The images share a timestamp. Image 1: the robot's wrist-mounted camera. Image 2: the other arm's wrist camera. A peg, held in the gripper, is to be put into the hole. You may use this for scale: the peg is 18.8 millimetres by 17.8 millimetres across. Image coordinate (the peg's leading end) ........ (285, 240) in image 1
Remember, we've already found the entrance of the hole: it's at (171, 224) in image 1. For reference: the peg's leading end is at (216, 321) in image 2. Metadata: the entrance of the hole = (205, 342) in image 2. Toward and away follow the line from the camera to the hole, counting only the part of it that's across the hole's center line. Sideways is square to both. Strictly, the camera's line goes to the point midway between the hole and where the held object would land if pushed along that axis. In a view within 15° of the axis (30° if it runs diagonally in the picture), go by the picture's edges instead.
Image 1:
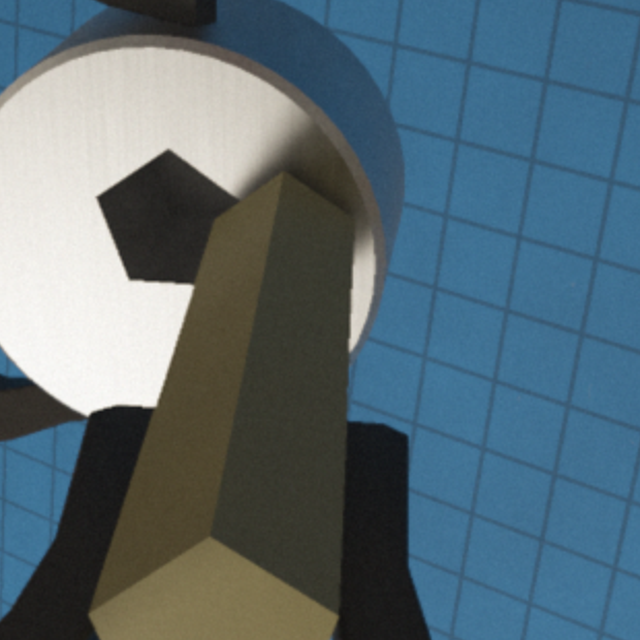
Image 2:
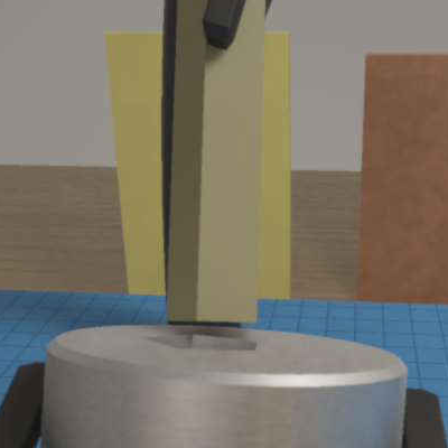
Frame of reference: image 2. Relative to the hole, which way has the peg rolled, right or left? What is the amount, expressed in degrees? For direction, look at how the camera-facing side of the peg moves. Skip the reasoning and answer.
Right, 1°
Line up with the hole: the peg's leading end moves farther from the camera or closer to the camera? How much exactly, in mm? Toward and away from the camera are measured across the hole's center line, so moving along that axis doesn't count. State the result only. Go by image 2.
Closer, 16 mm
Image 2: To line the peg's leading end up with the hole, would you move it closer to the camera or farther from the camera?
Closer
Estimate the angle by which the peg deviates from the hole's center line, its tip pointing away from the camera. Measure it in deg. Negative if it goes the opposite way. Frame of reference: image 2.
-6
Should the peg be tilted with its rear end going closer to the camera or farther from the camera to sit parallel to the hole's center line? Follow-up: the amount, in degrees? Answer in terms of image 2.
Closer, 6°
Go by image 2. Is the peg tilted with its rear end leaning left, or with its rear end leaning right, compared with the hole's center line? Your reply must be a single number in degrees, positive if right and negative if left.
-2
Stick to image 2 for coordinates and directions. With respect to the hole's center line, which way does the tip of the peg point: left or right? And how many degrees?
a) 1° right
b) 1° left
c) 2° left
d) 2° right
d
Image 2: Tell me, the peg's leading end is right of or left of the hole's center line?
Right
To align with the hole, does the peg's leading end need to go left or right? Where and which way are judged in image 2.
Left
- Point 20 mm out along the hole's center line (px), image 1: (132, 286)
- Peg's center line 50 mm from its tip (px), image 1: (254, 418)
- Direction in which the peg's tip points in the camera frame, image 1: [0.02, -0.35, 0.94]
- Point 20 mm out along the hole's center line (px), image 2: (212, 229)
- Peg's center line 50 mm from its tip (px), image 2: (223, 74)
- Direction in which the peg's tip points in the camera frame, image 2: [-0.03, 1.00, -0.07]
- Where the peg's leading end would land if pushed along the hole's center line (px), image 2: (215, 332)
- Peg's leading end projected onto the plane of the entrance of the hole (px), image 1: (288, 234)
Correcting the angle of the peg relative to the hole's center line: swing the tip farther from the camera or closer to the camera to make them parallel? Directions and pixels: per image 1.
Closer
